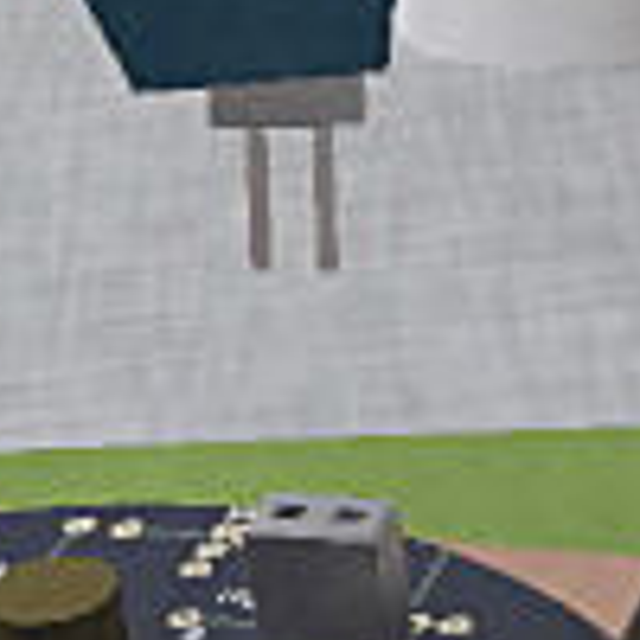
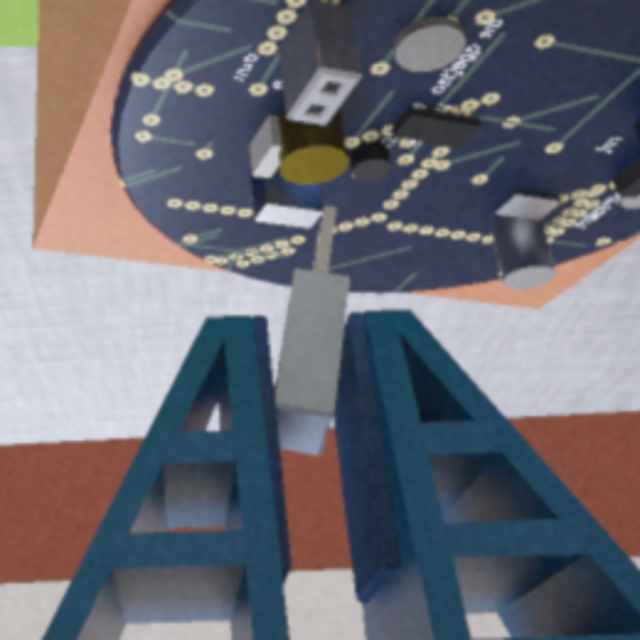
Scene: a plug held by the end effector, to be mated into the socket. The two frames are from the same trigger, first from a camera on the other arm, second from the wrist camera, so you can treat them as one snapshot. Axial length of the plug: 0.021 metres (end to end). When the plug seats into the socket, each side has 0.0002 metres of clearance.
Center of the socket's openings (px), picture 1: (319, 511)
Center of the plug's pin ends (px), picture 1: (295, 270)
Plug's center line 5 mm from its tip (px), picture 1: (291, 176)
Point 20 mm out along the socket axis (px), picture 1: (273, 171)
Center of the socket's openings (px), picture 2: (323, 100)
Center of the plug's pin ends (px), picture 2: (327, 221)
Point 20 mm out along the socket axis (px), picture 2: (350, 284)
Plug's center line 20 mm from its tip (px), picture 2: (298, 424)
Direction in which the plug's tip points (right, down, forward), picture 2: [0.22, -0.83, 0.52]
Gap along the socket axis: 14 mm
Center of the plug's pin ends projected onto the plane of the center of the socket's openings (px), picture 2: (310, 98)
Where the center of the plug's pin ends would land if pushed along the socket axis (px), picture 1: (325, 499)

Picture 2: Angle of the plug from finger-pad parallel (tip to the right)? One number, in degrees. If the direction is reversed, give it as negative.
13.5

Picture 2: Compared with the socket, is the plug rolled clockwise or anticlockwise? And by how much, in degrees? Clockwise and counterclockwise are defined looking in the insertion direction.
Anticlockwise, 18.3°

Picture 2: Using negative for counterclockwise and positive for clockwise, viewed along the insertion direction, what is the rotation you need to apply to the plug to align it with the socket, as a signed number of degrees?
+18.3°

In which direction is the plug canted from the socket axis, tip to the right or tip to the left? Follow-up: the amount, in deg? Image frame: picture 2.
Right, 12.4°

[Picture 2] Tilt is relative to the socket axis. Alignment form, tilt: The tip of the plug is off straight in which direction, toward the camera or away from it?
The tip is off straight by 6.6° away from the camera.

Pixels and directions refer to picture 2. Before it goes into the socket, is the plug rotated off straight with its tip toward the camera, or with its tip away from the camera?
It's rotated with its tip away from the camera.

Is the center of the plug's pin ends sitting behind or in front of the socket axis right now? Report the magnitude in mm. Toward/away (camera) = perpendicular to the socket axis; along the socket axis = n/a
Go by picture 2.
In front, 1 mm

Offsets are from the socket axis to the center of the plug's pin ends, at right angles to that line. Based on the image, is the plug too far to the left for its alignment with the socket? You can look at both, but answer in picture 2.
Yes

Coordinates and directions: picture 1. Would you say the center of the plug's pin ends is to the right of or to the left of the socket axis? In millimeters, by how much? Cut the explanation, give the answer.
0 mm
